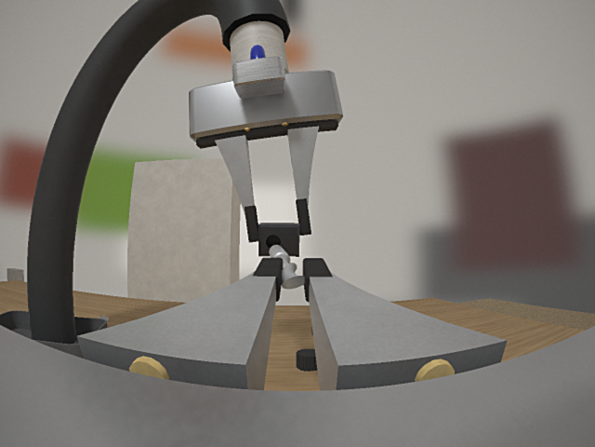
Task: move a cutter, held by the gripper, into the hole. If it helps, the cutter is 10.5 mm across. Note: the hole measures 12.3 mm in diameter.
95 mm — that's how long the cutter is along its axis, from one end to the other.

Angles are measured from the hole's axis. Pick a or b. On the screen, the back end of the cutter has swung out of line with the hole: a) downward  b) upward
b

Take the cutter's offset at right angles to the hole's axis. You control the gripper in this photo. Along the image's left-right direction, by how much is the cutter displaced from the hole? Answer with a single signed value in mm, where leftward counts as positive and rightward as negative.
-3.5 mm

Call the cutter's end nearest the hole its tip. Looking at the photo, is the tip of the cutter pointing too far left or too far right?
It's pointing too far left.

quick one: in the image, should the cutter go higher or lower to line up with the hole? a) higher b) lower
a

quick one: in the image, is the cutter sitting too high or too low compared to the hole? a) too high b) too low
b

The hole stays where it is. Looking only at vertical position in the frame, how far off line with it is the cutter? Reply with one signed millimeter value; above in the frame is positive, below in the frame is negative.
-3.6 mm
